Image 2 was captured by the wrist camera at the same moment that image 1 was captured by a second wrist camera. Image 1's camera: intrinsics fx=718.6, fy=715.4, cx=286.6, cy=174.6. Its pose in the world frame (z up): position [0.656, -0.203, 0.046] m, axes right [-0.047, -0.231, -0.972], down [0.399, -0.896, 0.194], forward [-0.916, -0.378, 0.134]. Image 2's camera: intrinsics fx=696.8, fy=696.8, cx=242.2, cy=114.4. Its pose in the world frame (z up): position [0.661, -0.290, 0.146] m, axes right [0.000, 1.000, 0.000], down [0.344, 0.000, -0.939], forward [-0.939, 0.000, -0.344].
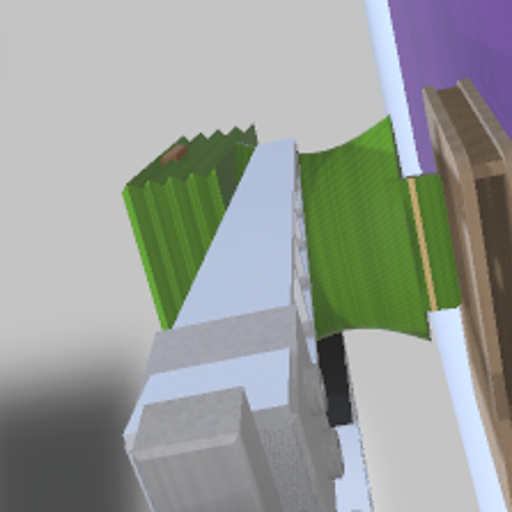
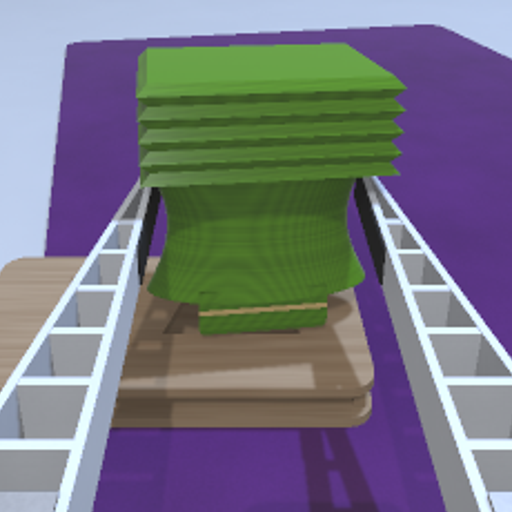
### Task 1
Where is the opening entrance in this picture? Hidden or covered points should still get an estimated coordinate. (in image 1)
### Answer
(456, 244)
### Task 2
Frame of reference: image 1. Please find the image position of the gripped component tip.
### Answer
(448, 226)
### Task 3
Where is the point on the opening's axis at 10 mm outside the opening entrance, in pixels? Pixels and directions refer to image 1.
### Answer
(415, 251)
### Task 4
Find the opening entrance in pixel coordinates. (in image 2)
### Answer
(231, 307)
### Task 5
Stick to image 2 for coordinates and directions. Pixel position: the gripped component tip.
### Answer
(257, 310)
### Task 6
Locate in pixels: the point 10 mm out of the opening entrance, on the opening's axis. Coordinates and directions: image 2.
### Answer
(231, 275)
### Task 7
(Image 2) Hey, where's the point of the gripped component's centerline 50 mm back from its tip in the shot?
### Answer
(258, 131)
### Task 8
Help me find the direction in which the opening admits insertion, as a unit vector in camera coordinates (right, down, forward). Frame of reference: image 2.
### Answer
[0.00, 0.94, 0.34]
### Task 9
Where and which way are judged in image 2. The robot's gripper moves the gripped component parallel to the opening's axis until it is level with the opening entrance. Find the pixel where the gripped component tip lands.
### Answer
(257, 314)
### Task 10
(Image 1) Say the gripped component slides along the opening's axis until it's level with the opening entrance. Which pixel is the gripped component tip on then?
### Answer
(454, 225)
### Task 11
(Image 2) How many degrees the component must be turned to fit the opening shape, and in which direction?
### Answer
7.4° clockwise
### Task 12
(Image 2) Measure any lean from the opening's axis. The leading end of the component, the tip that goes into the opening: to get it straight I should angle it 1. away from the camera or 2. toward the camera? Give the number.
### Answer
1
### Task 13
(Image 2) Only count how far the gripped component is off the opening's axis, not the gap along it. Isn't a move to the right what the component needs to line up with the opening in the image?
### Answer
No
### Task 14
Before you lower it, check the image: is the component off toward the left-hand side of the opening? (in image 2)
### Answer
No
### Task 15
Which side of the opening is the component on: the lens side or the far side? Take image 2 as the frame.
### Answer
the lens side
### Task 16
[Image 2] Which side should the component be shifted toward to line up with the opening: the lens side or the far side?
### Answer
the far side
